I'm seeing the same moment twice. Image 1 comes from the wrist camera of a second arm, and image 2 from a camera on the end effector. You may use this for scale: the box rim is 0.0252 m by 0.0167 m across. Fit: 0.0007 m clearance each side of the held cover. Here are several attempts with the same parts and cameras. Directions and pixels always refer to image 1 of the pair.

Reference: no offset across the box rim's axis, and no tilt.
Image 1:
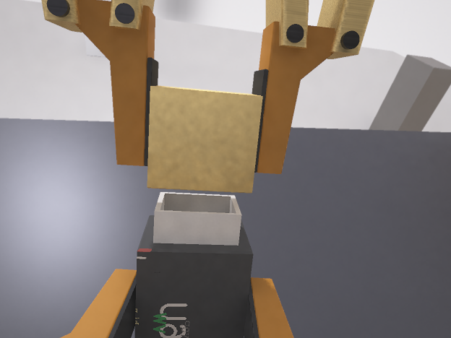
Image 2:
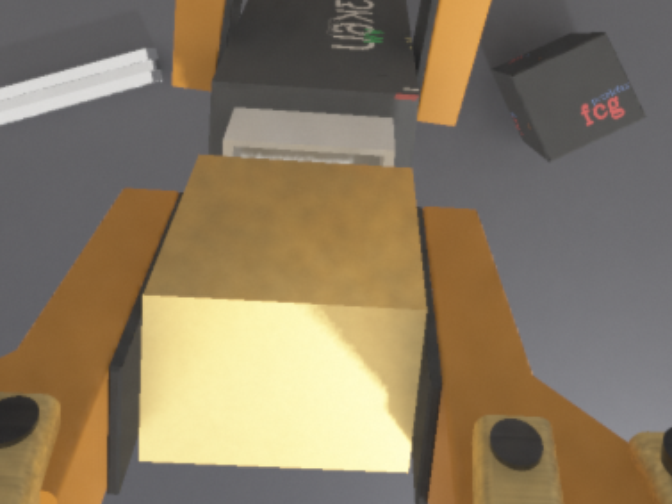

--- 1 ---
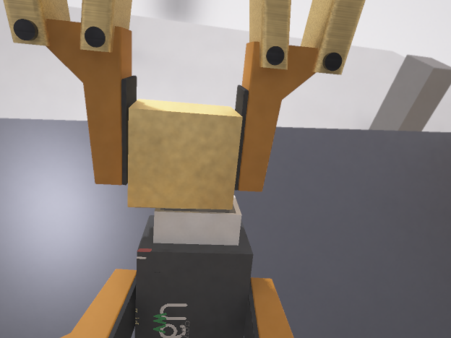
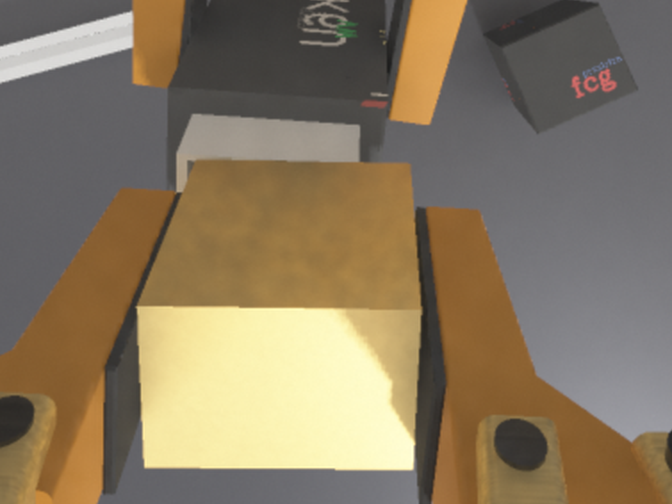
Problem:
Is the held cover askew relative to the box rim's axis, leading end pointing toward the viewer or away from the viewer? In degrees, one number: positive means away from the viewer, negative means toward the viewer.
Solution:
3.4
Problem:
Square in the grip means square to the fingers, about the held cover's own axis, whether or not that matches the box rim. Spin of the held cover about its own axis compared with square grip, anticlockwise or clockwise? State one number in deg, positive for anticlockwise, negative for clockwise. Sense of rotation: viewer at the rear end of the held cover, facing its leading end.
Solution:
3.1
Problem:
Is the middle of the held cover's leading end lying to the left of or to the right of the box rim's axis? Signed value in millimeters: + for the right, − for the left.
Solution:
-5.6
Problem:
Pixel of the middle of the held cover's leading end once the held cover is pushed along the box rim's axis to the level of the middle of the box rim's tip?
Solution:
(180, 201)
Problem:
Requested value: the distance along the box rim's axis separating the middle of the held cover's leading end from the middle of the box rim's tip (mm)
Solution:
2.3 mm
